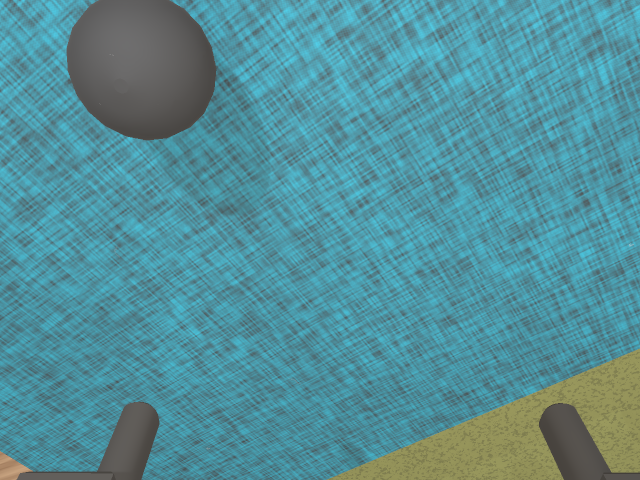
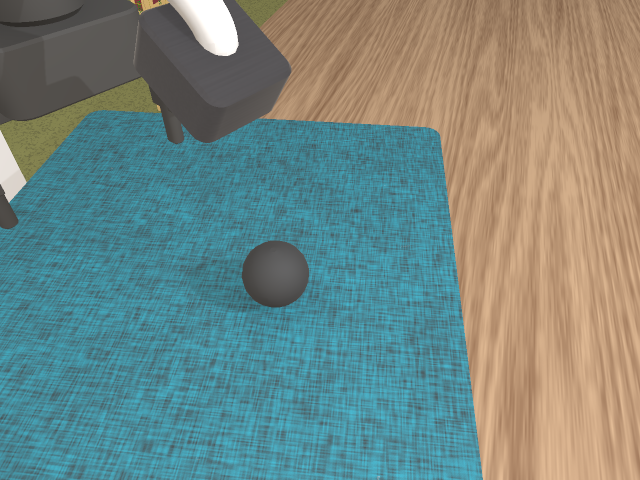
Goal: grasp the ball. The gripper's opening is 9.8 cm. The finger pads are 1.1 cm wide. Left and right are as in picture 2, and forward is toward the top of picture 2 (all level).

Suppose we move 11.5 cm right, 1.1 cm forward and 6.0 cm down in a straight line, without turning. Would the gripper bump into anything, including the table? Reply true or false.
false
